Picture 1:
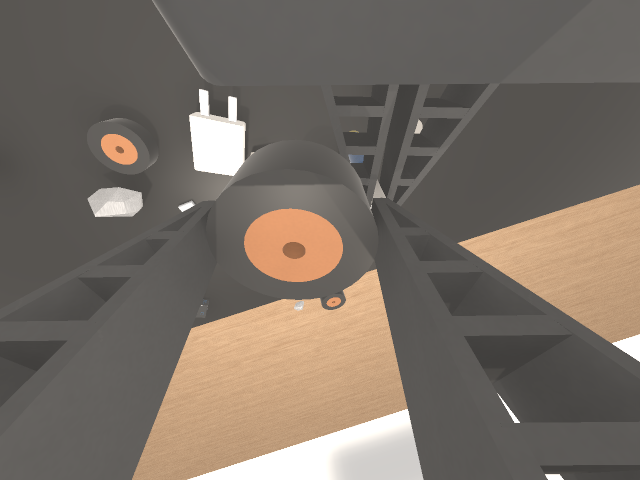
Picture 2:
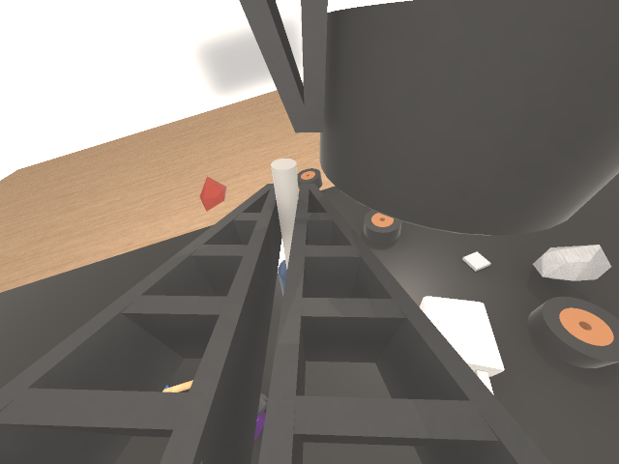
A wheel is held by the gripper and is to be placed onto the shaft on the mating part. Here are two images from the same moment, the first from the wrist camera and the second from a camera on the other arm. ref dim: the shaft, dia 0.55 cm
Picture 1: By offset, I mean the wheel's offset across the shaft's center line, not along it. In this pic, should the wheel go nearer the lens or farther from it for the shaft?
Farther
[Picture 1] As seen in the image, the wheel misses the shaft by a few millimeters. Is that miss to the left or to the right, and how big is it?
To the left, 27.4 mm
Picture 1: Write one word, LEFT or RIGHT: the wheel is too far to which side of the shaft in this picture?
LEFT
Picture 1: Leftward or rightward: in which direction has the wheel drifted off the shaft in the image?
Leftward
